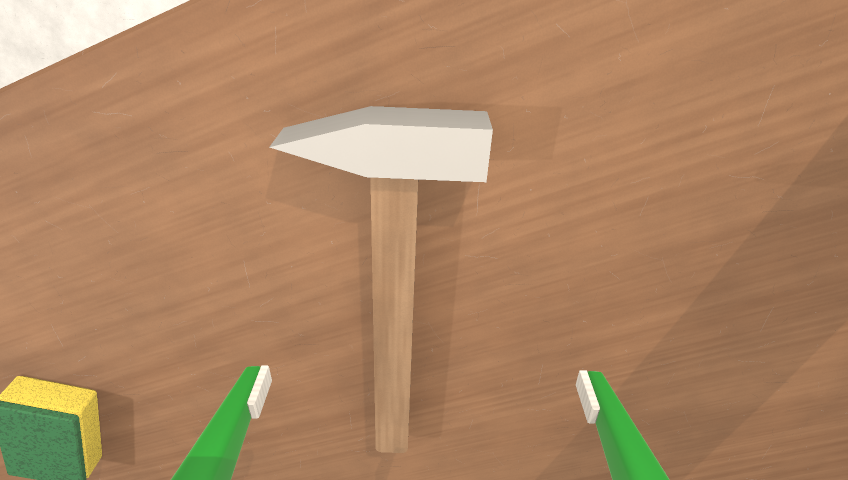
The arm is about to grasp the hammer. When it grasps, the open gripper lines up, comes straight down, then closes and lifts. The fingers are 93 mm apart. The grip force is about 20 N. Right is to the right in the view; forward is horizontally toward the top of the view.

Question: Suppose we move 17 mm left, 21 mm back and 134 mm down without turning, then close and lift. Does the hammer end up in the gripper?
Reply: Yes.
